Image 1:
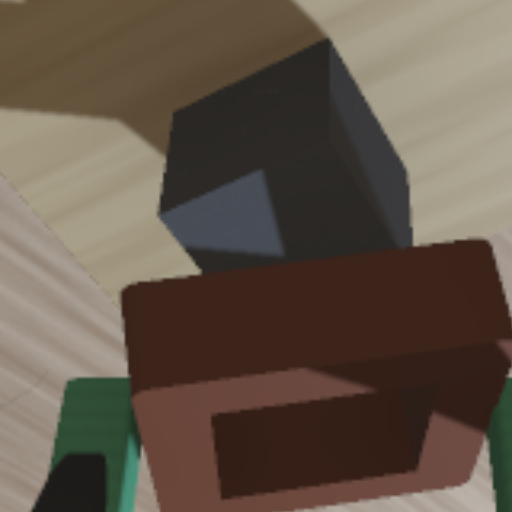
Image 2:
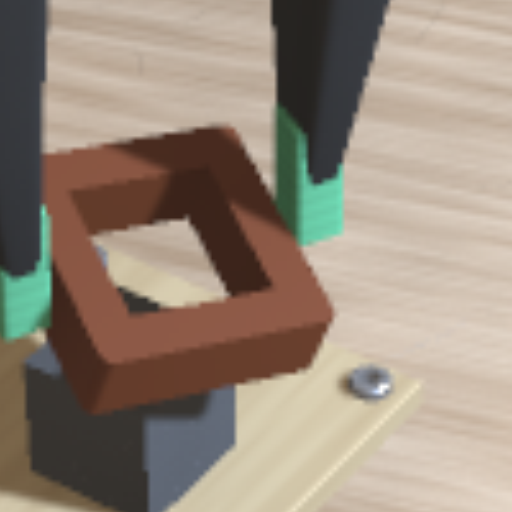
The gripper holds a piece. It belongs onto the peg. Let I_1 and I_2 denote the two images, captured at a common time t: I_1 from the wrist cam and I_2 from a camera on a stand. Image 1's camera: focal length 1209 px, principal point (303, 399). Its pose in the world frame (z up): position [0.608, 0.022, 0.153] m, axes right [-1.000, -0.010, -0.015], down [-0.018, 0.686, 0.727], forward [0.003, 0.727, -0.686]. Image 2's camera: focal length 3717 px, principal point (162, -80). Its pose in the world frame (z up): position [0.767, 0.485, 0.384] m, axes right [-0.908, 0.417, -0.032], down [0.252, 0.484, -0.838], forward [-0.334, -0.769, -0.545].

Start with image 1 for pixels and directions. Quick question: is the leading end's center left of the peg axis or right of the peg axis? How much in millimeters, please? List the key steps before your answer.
Leading end at (304, 349), peg at (289, 247)
Gap along the axis ≈ 12.4 mm
Pushed straight on, it lands at (306, 273)
Its miss has a component of 17.6 px right
Scale that way ≈ 8.83 px/mm
Offset = 17.6 / 8.83 = 2.0 mm
Final answer: Right, 2.0 mm

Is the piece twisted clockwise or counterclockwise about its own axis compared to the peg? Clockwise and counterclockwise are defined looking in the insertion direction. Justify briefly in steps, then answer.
Across its leading end, its midline runs from (137, 372) to (467, 326)
Matched to the peg, that would run from (164, 404) to (458, 288)
So it's rolled about 28° clockwise
Final answer: Clockwise

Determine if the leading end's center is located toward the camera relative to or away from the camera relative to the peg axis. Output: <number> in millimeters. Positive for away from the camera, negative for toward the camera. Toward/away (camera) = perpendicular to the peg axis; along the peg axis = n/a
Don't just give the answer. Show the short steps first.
Image 1: leading end at (304, 349), peg at (289, 247)
Image 2: leading end at (149, 291), peg at (128, 348)
Let g be the gap along the axis, d the offset away from image 1's camera, and s the offset to the right in image 1
s ≈ 2.0 mm
In image 1 it looks 10.8 mm out along the axis: 0.64 g + 0.77 d - 0.01 s = 10.8
In image 2 it looks 7.7 mm out along the axis: 0.77 g - 0.59 d + 0.24 s = 7.7
Solving: g = 12.3 mm, d = 3.8 mm
Final answer: 3.8

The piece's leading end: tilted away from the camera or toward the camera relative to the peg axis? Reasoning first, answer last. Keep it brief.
Leading end at (304, 349)
10 mm back along its center line: (320, 432)
If it were straight, that would be at (303, 417)
The difference has a component of 19.1 px away from the camera
At about 6.53 px/mm, that's 19.1 / 6.53 = 2.9 mm
Its rear end leans asin(2.9 / 10) = 17° that way, so its leading end points toward the camera
Final answer: Toward

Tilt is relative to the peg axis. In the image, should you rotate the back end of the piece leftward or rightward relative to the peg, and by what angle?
Leftward, 11°

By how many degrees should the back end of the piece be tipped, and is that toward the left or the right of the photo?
11°, toward the left.

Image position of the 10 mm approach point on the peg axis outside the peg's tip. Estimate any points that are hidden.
(287, 307)

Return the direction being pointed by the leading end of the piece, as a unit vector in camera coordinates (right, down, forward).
[-0.16, -0.89, 0.43]

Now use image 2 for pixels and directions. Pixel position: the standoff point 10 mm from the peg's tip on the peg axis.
(126, 293)

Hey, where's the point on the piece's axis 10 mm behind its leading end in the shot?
(168, 246)

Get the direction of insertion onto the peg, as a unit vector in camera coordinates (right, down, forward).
[0.03, 0.84, 0.54]

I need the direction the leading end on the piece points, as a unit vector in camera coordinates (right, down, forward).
[-0.26, 0.69, 0.68]

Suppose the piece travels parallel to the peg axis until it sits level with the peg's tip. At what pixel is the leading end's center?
(152, 360)

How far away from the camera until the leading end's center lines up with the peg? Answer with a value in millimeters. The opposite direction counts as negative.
2.8

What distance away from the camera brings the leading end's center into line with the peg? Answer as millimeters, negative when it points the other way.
2.8
